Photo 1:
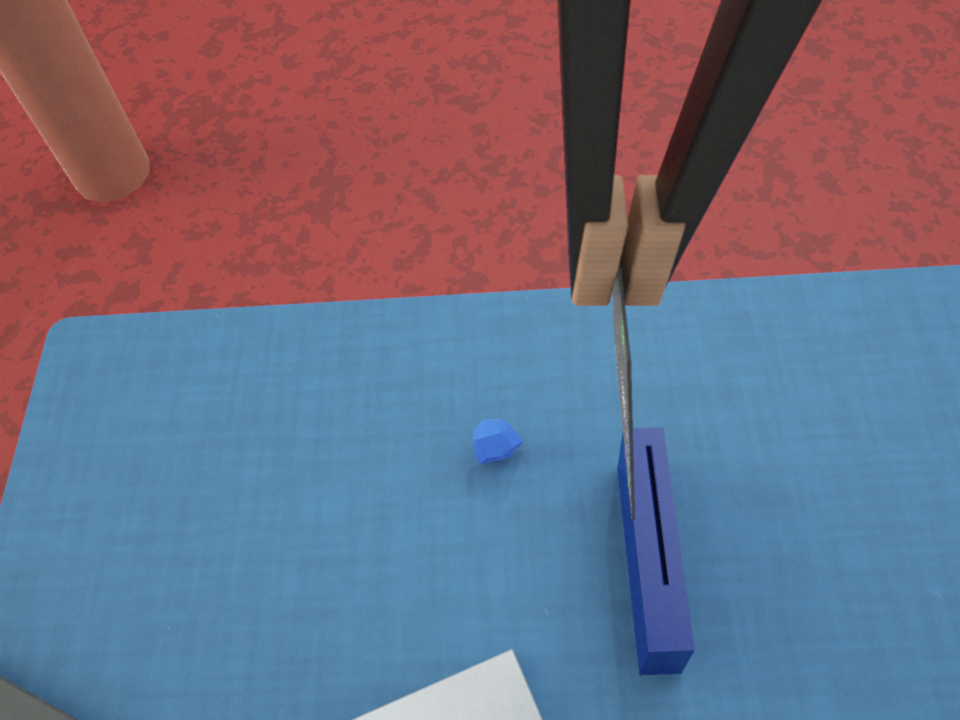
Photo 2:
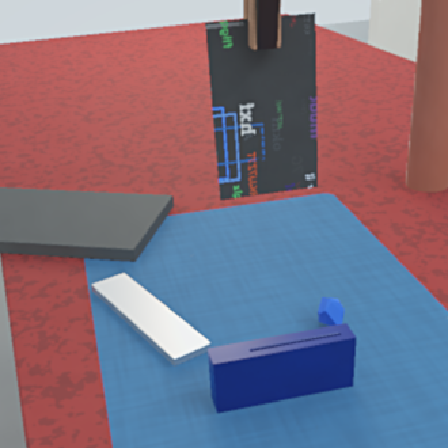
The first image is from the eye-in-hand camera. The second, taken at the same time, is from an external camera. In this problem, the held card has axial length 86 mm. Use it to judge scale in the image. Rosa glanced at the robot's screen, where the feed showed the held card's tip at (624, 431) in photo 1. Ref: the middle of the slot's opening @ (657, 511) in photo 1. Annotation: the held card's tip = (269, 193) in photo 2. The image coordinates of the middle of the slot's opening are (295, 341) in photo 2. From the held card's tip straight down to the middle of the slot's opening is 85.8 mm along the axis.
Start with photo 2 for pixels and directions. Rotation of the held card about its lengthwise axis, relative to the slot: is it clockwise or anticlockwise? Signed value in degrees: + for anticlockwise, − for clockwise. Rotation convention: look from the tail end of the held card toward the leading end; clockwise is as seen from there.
-1
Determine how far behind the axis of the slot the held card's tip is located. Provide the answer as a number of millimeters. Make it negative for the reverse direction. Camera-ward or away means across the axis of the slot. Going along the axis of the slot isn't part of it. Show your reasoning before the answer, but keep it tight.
Photo 2: leading end at (269, 193), slot at (295, 341)
Photo 1: leading end at (624, 431), slot at (657, 511)
Let g be the gap along the axis, d the offset away from photo 2's camera, and s the offset to the right in photo 2
s ≈ -14.1 mm
In photo 2 it looks 79.0 mm out along the axis: 0.82 g + 0.58 d + 0.01 s = 79.0
In photo 1 it looks -14.8 mm across the axis (right is positive): -1.0 d - 0.06 s = -14.8
Solving: g = 85.4 mm, d = 15.6 mm
=> 15.6
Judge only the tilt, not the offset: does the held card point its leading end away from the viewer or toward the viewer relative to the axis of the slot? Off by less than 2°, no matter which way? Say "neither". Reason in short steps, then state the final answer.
If it were straight, the held card would be seen about 67° from end-on
It's seen about 72° from end-on
Its tail end leans 72 - 67 = 5° away from the viewer, so its leading end points toward the viewer
=> toward
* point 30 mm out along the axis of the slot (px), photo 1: (666, 479)
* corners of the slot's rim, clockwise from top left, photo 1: (646, 446), (651, 446), (669, 582), (663, 582)
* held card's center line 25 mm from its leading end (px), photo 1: (622, 389)
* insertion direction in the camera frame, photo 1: [0.07, 0.52, 0.85]
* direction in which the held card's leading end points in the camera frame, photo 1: [0.16, 0.51, 0.85]
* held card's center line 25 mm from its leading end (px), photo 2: (267, 146)
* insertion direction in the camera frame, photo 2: [0.04, 0.83, 0.56]
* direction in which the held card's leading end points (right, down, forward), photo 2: [0.06, 0.87, 0.48]
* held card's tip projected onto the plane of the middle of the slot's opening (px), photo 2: (271, 326)
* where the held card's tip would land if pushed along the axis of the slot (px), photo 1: (608, 536)
